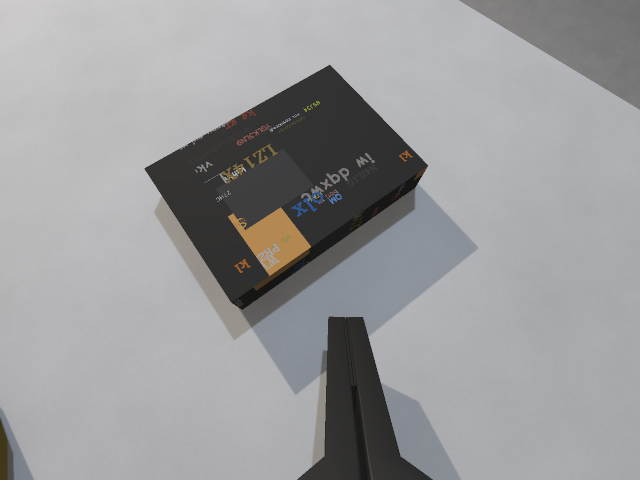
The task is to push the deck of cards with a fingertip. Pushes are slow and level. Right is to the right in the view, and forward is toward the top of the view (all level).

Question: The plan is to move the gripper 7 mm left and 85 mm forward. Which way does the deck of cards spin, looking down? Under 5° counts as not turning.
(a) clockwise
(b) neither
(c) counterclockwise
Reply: c

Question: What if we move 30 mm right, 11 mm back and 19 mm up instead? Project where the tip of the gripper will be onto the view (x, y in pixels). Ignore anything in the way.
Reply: (458, 374)

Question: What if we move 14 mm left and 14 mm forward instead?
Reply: (305, 297)
